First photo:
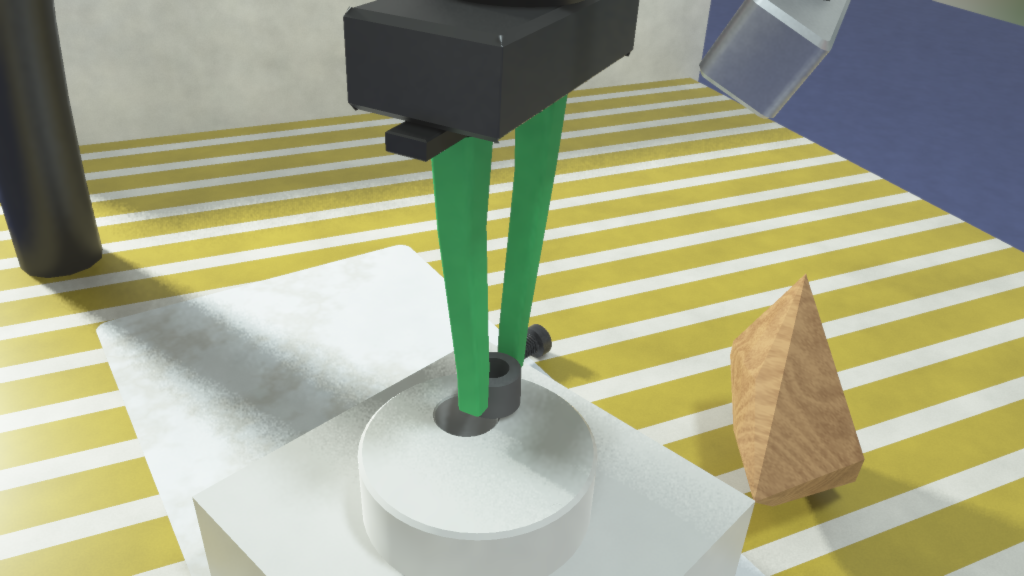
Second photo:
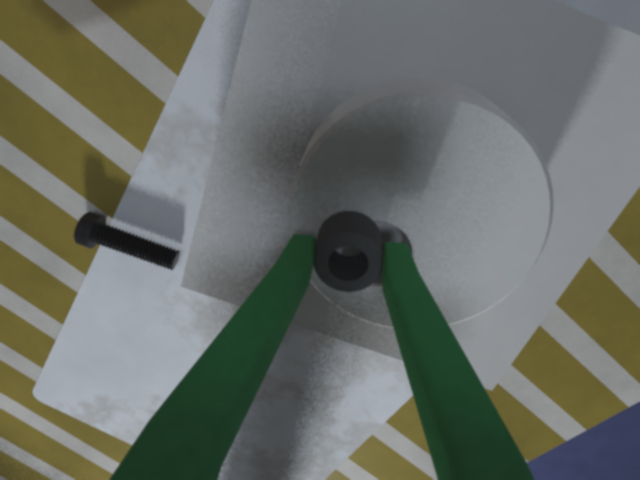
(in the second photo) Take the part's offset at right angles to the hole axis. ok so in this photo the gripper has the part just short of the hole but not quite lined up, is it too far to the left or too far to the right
too far to the left
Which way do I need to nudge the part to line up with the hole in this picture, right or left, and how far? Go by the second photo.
Right, 10 mm
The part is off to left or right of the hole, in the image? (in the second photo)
Left
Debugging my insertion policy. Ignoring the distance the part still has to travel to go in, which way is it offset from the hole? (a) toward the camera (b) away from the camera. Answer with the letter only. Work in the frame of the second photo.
a
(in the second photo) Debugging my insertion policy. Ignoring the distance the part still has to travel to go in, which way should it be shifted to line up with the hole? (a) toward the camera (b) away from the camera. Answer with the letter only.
b
